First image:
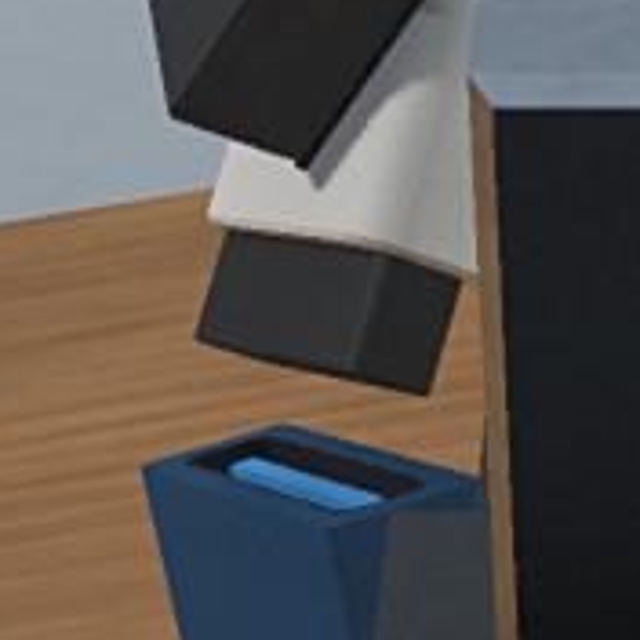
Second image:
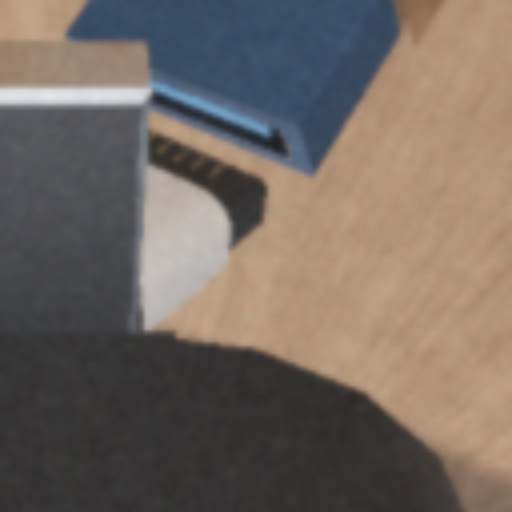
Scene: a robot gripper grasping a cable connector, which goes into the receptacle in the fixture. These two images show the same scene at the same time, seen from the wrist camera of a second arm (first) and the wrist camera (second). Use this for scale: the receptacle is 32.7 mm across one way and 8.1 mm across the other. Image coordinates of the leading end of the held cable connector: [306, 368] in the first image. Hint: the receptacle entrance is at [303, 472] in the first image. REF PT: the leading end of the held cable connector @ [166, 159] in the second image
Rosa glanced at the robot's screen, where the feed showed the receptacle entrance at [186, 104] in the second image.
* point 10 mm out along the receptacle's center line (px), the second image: [148, 162]
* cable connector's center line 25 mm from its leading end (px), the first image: [392, 78]
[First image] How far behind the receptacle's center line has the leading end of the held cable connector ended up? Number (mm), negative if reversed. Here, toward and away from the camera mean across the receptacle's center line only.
-2.1
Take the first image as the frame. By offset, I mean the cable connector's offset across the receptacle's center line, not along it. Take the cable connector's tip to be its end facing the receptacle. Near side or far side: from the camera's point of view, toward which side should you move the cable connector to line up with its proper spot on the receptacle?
Far side
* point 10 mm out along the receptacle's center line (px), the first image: [278, 357]
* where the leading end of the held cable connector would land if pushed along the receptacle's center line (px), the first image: [328, 472]
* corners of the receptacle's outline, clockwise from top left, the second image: [85, 51], [281, 130], [292, 160], [102, 81]
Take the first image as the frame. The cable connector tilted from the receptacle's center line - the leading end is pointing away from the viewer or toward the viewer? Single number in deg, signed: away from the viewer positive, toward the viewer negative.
-14
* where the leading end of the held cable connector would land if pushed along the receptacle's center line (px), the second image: [200, 106]
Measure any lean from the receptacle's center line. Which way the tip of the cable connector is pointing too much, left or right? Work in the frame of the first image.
It points too much to the left.
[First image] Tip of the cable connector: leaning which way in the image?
Left
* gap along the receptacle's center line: 9.0 mm
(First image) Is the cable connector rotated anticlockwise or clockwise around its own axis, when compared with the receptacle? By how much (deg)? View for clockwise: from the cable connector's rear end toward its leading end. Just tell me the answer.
0°
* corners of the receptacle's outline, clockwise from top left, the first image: [182, 461], [266, 435], [433, 484], [344, 512]
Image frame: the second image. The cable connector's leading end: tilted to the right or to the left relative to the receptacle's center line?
right
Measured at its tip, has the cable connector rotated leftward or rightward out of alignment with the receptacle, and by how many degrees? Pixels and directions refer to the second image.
Rightward, 15°
